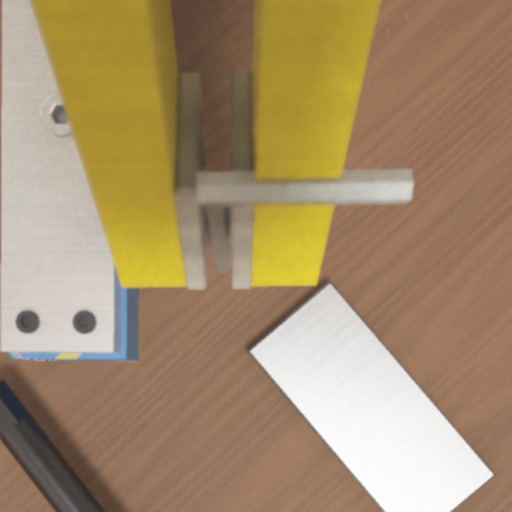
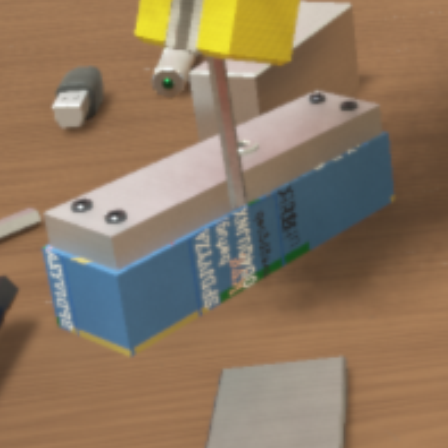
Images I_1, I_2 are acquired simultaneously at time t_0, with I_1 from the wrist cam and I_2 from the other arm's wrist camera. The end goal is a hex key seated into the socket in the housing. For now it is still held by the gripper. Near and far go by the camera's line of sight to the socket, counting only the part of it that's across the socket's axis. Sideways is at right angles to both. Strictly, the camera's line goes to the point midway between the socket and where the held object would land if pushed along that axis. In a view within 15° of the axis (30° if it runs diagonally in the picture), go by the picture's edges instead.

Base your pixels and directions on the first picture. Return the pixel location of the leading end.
[222, 265]

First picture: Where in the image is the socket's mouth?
[60, 113]

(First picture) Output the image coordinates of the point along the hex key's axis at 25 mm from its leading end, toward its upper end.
[219, 240]

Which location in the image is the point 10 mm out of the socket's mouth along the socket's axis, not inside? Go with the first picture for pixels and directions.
[45, 90]

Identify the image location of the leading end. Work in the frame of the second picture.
[239, 204]

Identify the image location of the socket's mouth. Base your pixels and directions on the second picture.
[240, 144]

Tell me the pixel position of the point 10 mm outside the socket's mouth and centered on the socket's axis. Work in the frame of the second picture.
[235, 104]

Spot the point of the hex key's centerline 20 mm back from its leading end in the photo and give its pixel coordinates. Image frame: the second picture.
[224, 112]

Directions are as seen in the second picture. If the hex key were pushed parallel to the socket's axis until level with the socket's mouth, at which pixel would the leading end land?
[241, 222]

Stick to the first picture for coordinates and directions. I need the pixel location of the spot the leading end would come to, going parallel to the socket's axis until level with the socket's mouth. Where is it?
[222, 268]

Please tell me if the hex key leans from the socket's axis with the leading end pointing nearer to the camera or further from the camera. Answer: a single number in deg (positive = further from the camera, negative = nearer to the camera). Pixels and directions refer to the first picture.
+1.5

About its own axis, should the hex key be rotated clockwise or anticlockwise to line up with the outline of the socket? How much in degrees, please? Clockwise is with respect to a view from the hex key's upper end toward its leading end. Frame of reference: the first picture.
0.8° clockwise

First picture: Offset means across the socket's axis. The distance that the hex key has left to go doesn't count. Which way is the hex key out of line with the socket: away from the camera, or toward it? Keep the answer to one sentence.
It is out of line toward the camera.

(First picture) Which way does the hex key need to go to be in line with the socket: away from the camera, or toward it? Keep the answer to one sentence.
It needs to go away from the camera.

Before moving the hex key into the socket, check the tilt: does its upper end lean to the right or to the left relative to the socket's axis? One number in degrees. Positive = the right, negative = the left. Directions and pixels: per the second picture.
-1.1

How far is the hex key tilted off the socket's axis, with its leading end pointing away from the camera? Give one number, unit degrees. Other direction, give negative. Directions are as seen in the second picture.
+1.2
